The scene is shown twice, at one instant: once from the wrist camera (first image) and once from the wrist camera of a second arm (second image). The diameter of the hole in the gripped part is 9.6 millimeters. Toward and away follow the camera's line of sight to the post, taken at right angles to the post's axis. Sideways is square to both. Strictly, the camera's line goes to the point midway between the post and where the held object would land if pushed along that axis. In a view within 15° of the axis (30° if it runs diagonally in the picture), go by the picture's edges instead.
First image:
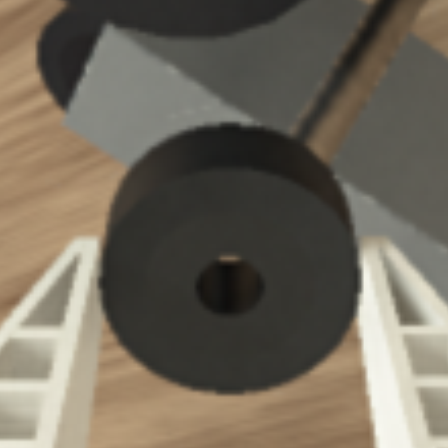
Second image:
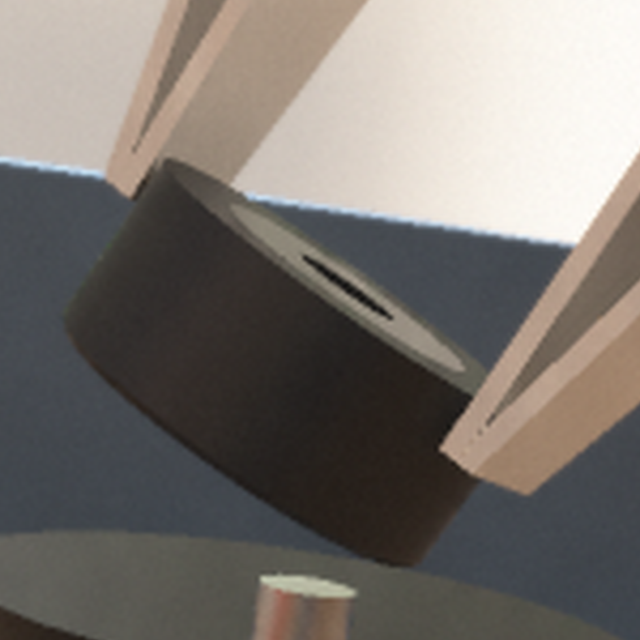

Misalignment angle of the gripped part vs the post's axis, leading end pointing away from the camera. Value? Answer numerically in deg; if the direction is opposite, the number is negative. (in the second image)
+2
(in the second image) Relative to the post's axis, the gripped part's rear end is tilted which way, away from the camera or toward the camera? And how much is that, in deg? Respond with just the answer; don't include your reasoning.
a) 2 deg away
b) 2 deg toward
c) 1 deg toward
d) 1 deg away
b
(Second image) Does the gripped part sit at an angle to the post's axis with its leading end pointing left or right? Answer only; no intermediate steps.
left
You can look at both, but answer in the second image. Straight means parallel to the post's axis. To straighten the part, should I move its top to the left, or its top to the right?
Top to the left
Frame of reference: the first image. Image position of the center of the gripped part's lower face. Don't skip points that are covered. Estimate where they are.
(229, 233)
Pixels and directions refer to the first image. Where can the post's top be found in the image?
(294, 173)
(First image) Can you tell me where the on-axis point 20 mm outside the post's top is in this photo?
(244, 254)
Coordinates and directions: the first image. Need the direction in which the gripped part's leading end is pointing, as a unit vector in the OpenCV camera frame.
[0.01, -0.51, 0.86]
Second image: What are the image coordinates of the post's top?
(307, 586)
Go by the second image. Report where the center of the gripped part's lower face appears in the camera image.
(238, 442)
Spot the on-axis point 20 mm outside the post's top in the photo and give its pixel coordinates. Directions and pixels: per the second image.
(344, 355)
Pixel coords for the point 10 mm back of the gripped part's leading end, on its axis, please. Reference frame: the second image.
(306, 346)
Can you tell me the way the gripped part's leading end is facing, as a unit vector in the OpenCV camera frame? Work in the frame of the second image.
[-0.56, 0.79, 0.24]
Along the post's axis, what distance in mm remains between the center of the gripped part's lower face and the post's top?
11.4 mm
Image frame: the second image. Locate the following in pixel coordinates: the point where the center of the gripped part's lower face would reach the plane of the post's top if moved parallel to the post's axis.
(218, 574)
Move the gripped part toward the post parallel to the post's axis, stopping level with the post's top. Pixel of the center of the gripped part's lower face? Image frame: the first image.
(257, 189)
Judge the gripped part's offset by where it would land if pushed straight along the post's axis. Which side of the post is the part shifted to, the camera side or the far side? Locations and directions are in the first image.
The far side, 6.9 mm.
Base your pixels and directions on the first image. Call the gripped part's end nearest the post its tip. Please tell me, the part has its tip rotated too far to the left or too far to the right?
Too far to the left.
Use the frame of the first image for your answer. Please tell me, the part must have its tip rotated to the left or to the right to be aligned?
To the right.
